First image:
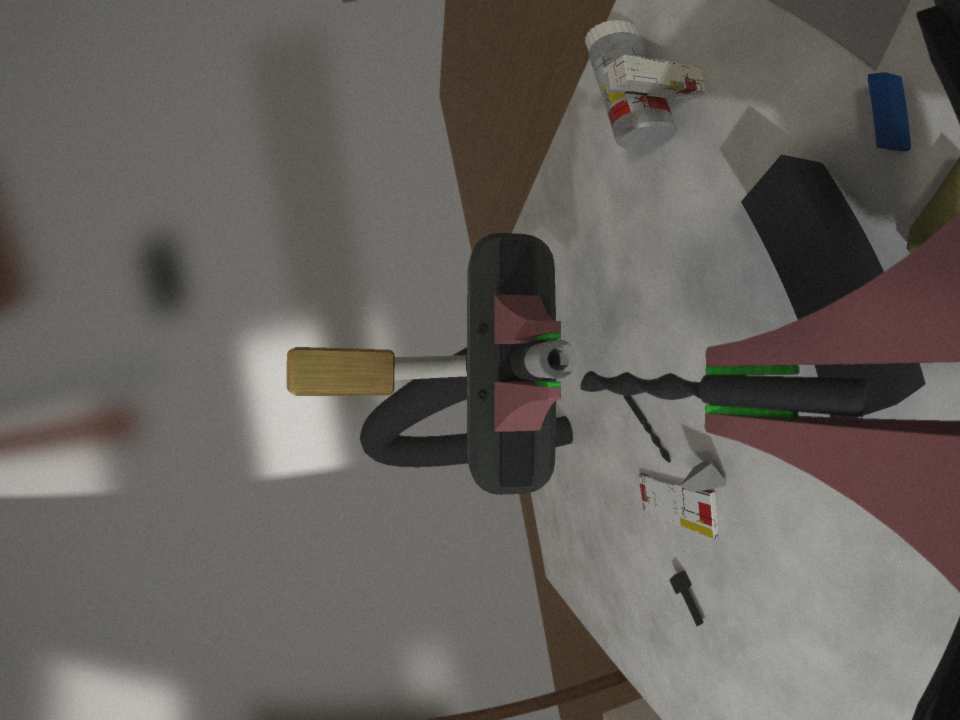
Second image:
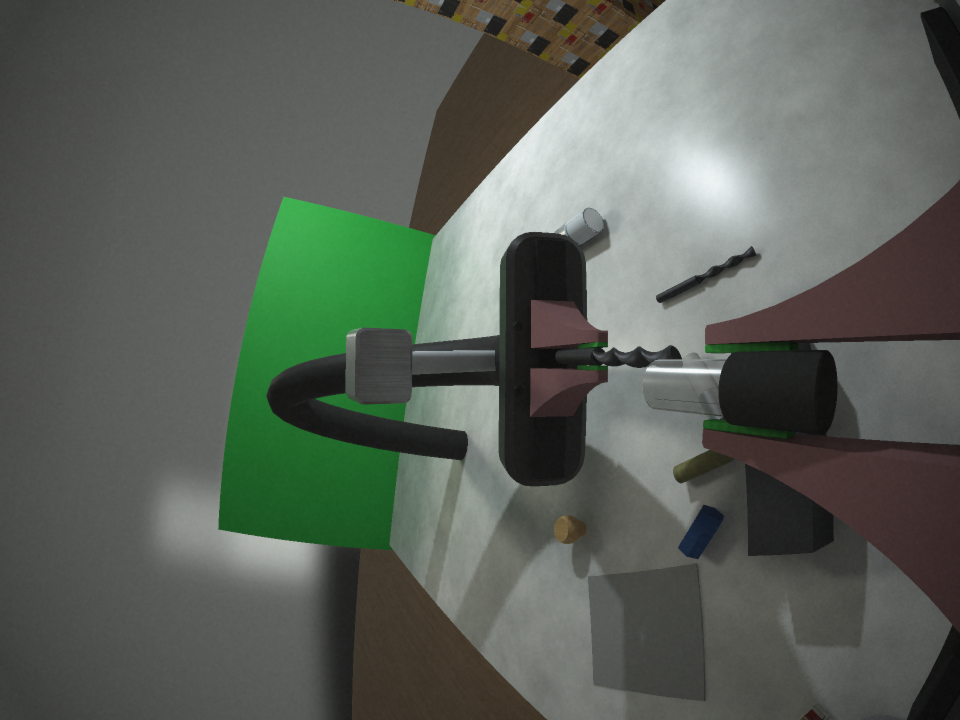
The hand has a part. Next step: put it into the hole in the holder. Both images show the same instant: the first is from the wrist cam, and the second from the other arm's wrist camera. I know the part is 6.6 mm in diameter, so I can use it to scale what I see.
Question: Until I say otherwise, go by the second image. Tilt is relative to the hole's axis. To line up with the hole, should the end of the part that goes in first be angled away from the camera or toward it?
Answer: away
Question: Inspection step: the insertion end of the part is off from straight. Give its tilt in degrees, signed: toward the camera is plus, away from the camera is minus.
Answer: 15.7°
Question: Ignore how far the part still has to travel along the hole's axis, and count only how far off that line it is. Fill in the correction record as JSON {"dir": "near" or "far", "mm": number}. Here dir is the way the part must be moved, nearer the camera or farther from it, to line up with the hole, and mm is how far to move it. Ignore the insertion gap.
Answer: {"dir": "near", "mm": 8.7}
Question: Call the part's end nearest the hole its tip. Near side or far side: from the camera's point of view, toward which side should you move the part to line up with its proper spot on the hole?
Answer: Near side
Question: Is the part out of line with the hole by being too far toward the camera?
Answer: No
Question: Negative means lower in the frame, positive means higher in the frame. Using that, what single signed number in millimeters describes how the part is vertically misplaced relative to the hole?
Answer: +7.0 mm
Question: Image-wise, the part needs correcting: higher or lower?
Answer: Lower
